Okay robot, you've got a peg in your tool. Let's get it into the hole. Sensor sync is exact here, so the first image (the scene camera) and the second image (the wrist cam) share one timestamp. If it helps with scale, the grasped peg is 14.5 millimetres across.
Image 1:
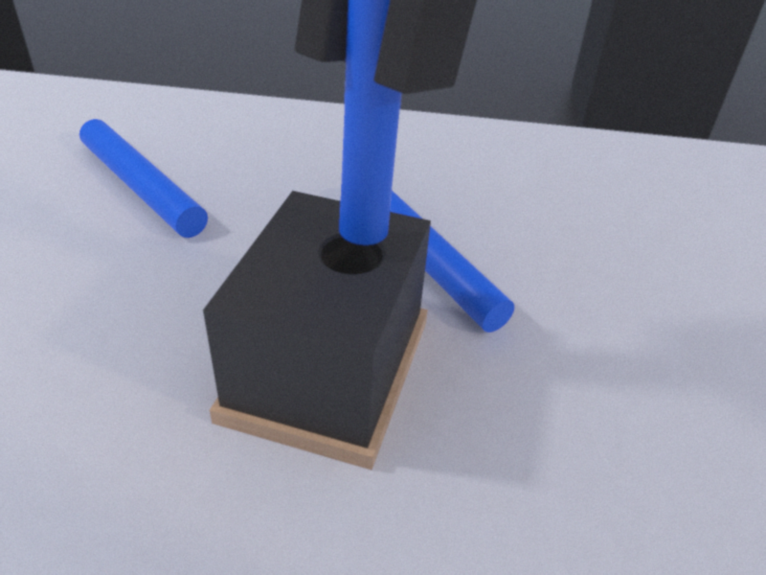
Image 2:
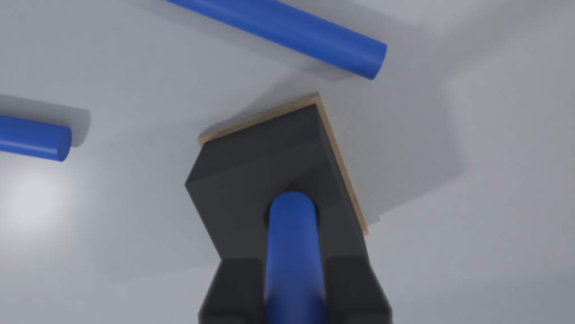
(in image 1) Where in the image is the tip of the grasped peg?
(363, 229)
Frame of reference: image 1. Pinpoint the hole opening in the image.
(352, 252)
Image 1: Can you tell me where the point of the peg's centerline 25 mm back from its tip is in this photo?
(368, 155)
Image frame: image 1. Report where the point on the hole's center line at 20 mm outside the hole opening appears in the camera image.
(353, 196)
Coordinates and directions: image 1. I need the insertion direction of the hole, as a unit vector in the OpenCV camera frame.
[-0.05, 0.75, 0.66]
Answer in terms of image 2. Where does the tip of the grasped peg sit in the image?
(292, 212)
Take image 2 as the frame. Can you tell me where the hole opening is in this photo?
(293, 219)
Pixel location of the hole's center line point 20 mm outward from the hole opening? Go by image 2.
(292, 251)
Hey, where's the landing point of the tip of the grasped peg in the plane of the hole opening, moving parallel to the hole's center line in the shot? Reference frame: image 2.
(292, 204)
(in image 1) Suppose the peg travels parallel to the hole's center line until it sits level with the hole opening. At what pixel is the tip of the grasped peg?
(363, 243)
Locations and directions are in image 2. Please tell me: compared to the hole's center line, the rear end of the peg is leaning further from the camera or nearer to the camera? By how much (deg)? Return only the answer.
Nearer, 1°
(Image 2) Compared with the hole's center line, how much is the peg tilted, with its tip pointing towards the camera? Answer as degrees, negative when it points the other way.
-1
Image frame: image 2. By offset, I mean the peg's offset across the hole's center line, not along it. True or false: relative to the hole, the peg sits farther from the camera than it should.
False
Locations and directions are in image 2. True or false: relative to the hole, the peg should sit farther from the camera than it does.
True
